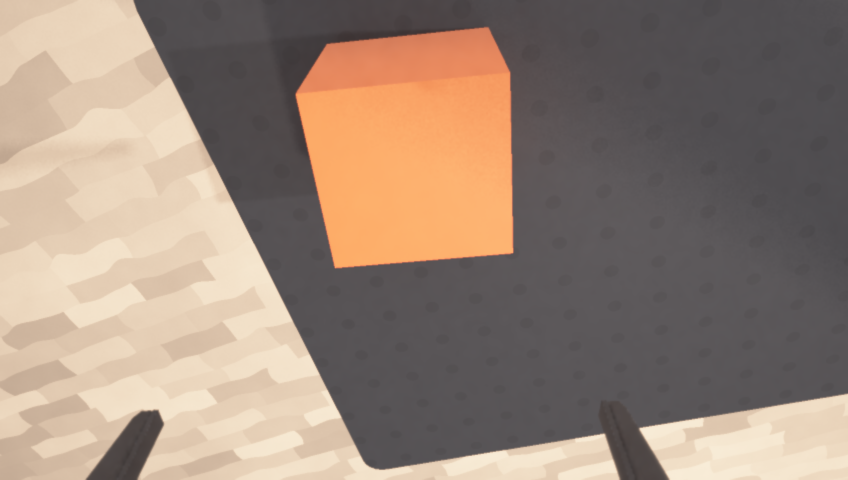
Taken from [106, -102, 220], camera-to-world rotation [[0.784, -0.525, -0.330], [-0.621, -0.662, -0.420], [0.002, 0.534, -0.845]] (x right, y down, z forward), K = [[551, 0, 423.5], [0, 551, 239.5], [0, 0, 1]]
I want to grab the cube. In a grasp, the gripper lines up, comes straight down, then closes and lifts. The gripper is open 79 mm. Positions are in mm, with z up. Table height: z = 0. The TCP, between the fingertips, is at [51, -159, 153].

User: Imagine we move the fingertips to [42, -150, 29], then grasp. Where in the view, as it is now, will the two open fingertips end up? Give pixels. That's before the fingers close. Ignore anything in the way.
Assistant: [260, 143] and [474, 138]

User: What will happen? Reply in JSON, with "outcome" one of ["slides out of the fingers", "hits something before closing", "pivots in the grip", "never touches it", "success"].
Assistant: {"outcome": "hits something before closing"}
